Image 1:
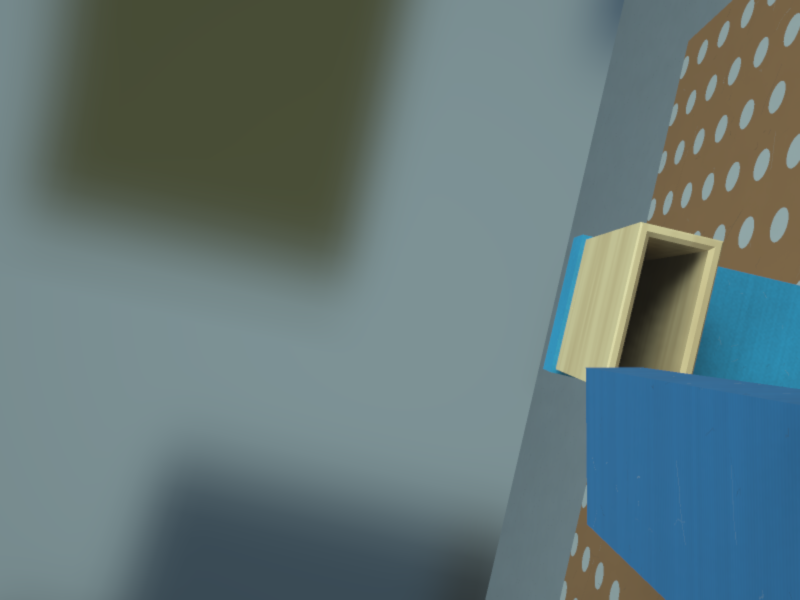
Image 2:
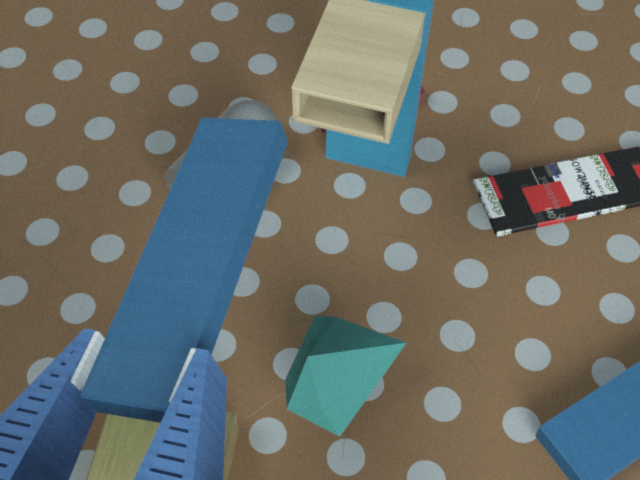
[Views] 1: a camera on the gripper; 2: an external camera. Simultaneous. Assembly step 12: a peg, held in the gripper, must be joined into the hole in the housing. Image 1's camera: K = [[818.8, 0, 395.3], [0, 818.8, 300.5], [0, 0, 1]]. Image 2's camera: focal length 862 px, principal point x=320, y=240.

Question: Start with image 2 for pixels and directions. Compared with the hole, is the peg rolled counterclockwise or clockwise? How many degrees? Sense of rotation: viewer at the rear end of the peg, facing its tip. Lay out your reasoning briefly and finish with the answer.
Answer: Across its tip, its midline runs from x=208, y=126 to x=283, y=130
Matched to the hole, that would run from x=206, y=120 to x=284, y=136
So it's rolled about 13° counterclockwise
Answer: Counterclockwise, 13°

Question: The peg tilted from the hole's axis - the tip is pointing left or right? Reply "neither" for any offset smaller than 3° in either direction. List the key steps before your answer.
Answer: Tip at x=245, y=128
50 mm back along its center line: x=199, y=244
If it were straight, that would be at x=193, y=242
The difference has a component of 6.0 px right
At about 3.14 px/mm, that's 6.0 / 3.14 = 1.9 mm
Its rear end leans asin(1.9 / 50) = 2° that way, so its tip points left
Answer: neither

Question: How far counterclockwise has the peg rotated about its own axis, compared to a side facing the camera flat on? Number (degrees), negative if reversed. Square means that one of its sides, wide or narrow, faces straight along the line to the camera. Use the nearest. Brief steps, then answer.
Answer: Across its tip, its midline runs from x=208, y=126 to x=283, y=130
Square to the camera, that would run from x=207, y=112 to x=282, y=143
So it's rolled about 31° counterclockwise
Answer: 31

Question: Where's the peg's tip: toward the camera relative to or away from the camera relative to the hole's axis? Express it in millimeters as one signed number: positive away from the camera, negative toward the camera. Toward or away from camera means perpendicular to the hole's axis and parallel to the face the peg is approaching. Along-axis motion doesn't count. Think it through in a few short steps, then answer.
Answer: Image 2: tip at x=245, y=128, hole at x=340, y=116
Image 1: tip at x=613, y=445, hole at x=663, y=315
Let g be the gap along the axis, d the offset away from image 2's camera, and s the offset to the right in image 2
s ≈ -30.1 mm
In image 2 it looks 15.7 mm out along the axis: 0.77 g + 0.64 d + 0.04 s = 15.7
In image 1 it looks -7.9 mm out along the axis: 0.31 g + 0.85 d + 0.42 s = -7.9
Solving: g = 24.8 mm, d = -3.5 mm
Answer: -3.5
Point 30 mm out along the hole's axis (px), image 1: x=716, y=317
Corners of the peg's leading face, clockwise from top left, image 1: x=588, y=370, x=636, y=370, x=638, y=519, x=589, y=519
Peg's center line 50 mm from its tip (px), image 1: x=718, y=497
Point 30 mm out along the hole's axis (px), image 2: x=317, y=177
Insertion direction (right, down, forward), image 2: [0.29, -0.80, 0.52]
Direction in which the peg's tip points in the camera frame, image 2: [0.25, -0.81, 0.53]
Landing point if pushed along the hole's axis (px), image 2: x=268, y=78
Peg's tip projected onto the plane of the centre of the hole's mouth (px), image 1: x=583, y=425

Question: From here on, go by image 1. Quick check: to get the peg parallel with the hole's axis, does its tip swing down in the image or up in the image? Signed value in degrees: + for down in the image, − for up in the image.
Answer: -2
